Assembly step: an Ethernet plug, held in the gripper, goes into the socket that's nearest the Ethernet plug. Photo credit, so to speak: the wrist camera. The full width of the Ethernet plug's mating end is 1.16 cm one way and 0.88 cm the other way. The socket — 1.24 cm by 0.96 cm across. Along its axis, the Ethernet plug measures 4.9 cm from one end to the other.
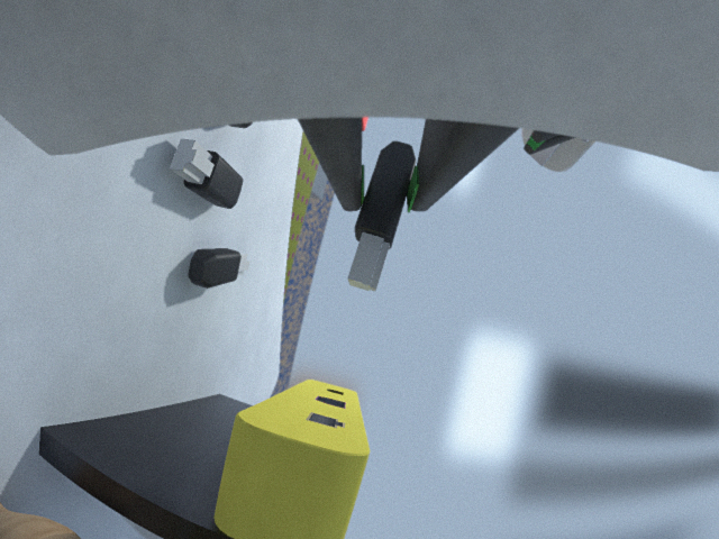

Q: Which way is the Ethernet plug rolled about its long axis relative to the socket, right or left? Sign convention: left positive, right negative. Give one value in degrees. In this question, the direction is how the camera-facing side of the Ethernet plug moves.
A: +2
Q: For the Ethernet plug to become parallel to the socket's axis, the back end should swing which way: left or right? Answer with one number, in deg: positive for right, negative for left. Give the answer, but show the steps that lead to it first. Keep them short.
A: Tip at [358, 285]
30 mm back along its center line: [386, 197]
If it were straight, that would be at [381, 199]
The difference has a component of 4.0 px right
At about 3.05 px/mm, that's 4.0 / 3.05 = 1.3 mm
Its back end leans asin(1.3 / 30) = 2° that way, so its tip points left
Answer: -2
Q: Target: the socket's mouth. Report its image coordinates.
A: [323, 419]
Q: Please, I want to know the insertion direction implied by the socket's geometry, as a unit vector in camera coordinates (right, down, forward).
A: [-0.25, 0.93, -0.26]
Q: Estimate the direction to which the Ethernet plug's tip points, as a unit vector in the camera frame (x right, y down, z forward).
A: [-0.29, 0.94, -0.19]
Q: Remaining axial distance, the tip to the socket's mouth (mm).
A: 41.8 mm
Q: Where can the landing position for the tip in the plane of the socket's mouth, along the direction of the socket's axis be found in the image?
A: [322, 419]
